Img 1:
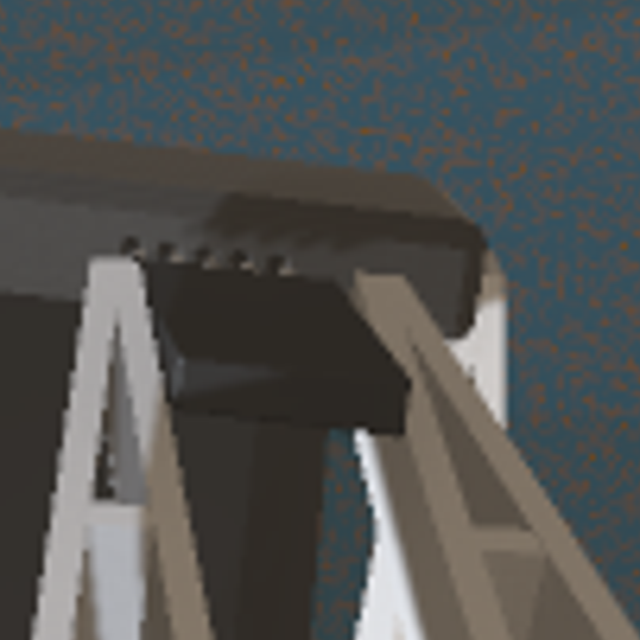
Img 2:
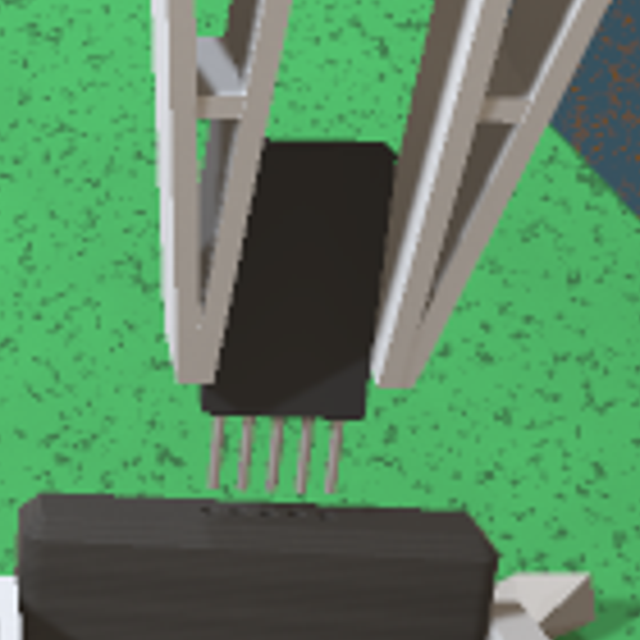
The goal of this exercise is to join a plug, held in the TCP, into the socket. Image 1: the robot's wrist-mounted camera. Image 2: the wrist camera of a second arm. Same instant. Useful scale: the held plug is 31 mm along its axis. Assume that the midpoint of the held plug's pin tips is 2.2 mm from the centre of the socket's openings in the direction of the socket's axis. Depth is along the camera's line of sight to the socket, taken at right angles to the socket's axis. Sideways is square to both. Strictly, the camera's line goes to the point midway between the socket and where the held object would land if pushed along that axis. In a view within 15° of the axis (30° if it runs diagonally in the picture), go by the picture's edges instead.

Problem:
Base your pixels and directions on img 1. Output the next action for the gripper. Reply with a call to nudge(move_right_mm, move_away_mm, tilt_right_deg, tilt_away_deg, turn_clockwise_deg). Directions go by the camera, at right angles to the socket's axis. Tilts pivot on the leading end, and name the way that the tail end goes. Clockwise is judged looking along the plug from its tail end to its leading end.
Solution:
nudge(0.0, -0.1, 0, 0, 0)
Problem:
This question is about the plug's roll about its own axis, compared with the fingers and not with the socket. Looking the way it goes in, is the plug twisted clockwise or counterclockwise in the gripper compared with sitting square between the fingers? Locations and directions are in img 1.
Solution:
It's twisted clockwise in the gripper.
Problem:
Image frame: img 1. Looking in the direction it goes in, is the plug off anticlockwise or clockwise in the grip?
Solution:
clockwise
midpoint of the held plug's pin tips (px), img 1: (211, 265)
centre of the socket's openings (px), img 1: (205, 256)
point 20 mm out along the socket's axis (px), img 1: (252, 333)
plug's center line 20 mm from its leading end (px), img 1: (259, 343)
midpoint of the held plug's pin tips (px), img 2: (271, 490)
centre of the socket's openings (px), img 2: (267, 512)
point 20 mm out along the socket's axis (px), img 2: (291, 298)
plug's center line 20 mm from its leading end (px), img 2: (294, 273)
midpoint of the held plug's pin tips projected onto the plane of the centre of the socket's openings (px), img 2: (268, 512)
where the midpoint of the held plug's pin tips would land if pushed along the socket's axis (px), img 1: (206, 257)
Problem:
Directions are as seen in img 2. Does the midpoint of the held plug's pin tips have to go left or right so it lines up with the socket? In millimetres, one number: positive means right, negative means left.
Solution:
-0.1
